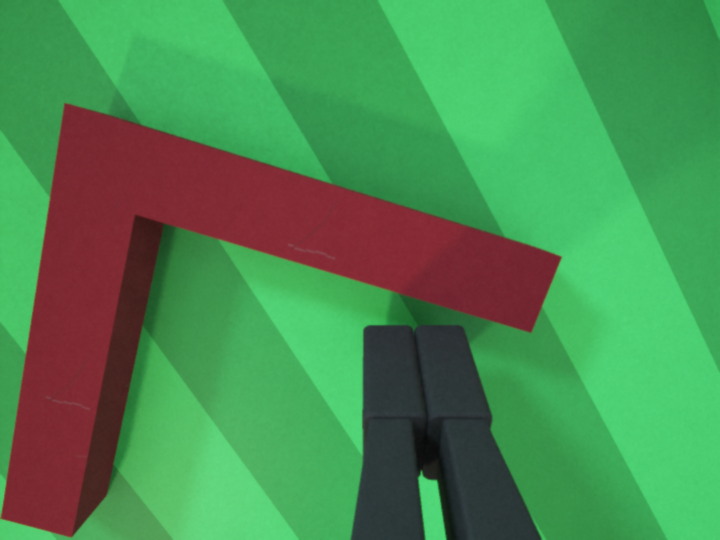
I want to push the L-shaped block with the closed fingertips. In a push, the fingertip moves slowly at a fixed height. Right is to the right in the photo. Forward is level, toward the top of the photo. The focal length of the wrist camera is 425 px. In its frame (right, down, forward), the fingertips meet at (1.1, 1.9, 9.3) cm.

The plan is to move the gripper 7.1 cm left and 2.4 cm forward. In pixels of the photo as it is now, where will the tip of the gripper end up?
(76, 248)

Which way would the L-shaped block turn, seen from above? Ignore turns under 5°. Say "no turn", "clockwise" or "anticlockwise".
no turn
